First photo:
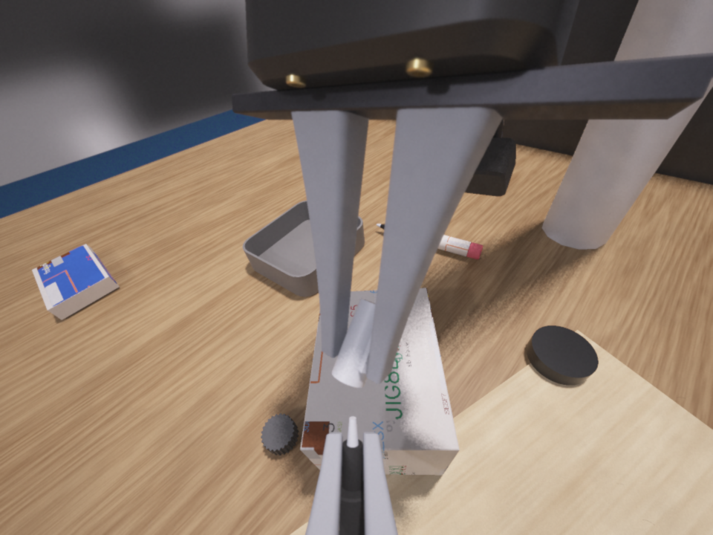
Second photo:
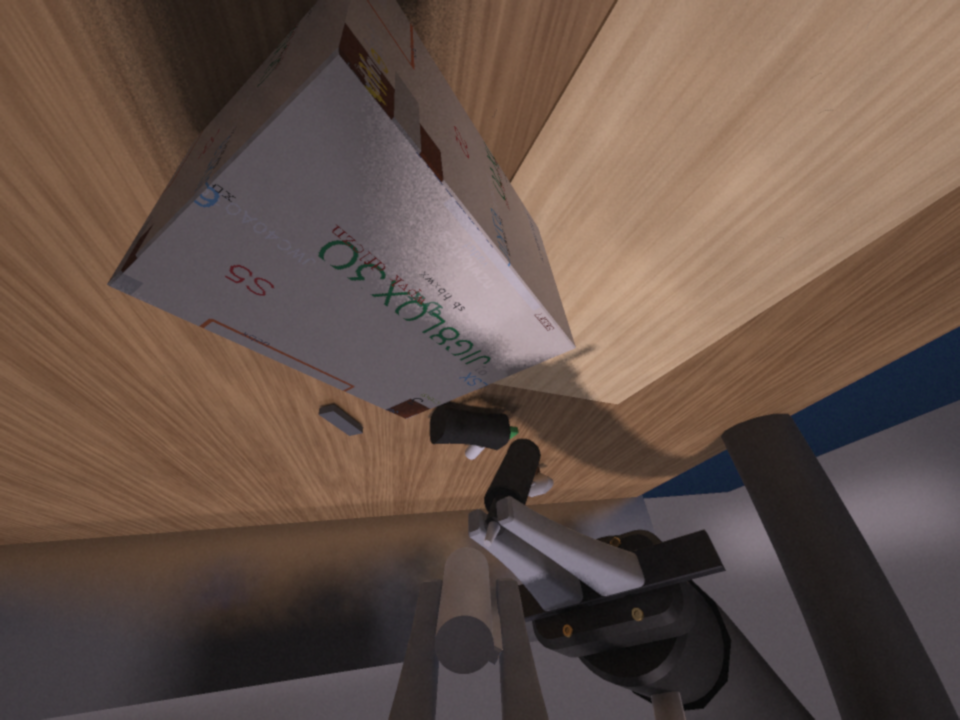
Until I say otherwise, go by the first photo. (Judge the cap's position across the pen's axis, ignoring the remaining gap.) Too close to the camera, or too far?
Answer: Too far.
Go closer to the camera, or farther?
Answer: Closer.
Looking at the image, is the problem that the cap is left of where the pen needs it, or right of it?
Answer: It's left of it.
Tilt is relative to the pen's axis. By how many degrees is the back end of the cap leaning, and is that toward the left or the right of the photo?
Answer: 21.3°, toward the right.
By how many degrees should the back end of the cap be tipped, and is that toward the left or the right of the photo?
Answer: 21.3°, toward the left.
